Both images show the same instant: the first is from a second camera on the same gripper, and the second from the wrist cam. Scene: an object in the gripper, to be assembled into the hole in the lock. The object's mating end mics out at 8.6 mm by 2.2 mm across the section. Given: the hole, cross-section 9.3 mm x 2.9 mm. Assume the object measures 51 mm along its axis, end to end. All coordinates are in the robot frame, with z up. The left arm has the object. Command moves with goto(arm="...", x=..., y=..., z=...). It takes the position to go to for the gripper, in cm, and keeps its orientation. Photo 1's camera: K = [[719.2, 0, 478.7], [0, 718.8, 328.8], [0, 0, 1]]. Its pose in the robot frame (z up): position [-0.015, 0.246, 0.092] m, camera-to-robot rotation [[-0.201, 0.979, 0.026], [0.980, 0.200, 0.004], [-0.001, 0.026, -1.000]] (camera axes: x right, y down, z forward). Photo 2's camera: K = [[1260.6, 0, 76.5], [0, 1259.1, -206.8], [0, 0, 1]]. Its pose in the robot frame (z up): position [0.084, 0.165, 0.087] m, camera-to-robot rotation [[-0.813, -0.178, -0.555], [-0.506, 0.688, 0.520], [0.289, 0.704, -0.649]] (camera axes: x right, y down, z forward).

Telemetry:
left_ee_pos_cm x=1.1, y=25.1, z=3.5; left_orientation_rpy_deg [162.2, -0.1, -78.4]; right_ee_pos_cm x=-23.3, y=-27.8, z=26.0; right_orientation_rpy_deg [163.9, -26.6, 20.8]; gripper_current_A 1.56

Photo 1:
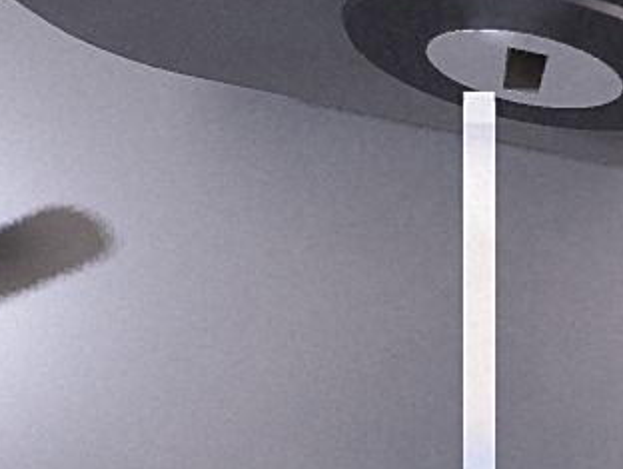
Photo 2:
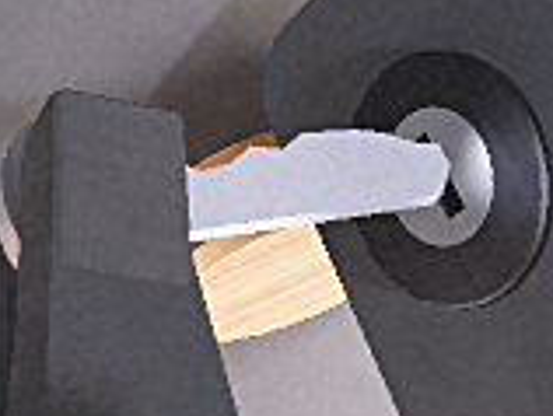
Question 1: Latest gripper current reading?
1.56 A
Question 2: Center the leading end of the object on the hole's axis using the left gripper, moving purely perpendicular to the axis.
goto(arm="left", x=1.1, y=25.4, z=3.5)
